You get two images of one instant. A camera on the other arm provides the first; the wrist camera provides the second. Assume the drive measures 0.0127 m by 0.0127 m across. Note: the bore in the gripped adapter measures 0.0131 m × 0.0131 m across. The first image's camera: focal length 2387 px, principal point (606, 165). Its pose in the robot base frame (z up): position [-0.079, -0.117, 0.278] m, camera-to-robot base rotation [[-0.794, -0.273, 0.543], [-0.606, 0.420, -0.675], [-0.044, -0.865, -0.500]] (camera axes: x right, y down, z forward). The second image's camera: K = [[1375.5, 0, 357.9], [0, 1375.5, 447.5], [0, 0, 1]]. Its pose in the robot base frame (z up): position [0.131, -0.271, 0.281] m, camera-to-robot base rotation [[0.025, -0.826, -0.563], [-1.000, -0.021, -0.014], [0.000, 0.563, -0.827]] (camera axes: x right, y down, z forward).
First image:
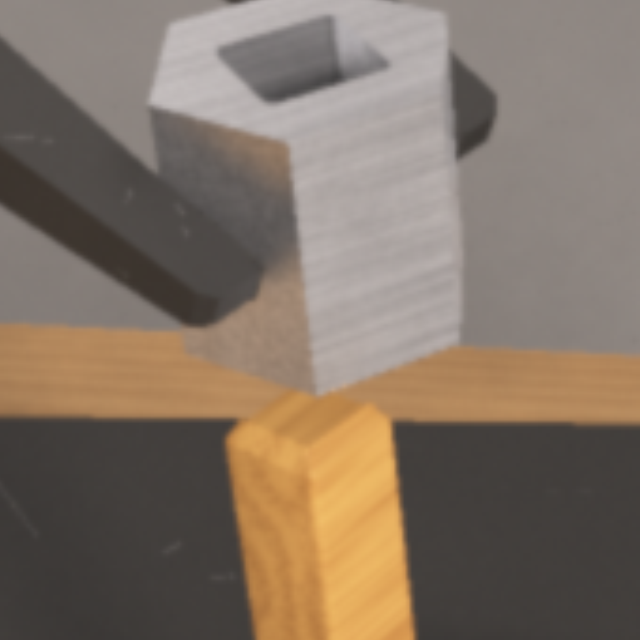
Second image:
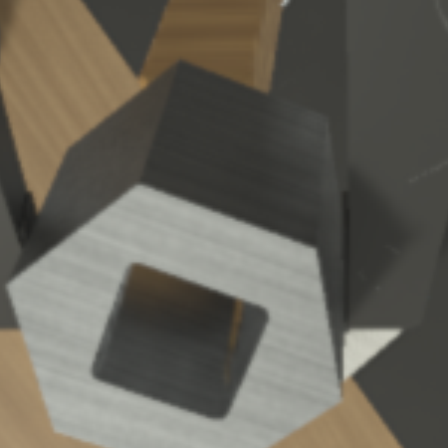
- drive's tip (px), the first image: (305, 413)
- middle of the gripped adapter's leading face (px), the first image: (327, 305)
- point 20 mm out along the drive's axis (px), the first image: (284, 250)
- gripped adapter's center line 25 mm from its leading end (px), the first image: (305, 91)
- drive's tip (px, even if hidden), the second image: (197, 132)
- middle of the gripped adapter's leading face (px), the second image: (211, 200)
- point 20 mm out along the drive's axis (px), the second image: (178, 206)
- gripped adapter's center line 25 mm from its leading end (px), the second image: (183, 322)
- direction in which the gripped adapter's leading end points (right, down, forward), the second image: [0.01, -0.59, 0.81]
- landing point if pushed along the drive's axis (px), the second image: (221, 153)
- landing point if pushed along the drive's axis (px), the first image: (340, 408)

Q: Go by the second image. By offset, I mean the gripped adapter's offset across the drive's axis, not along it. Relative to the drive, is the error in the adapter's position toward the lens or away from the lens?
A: Away from the lens

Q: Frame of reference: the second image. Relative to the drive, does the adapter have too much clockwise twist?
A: Yes.

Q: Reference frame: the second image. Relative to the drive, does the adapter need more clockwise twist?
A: No.

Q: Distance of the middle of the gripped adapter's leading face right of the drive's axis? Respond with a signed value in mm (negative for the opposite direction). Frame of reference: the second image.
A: 3

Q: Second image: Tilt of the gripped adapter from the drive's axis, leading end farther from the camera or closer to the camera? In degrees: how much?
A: closer, 2°

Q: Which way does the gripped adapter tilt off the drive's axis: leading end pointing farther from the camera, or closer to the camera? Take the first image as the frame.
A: farther
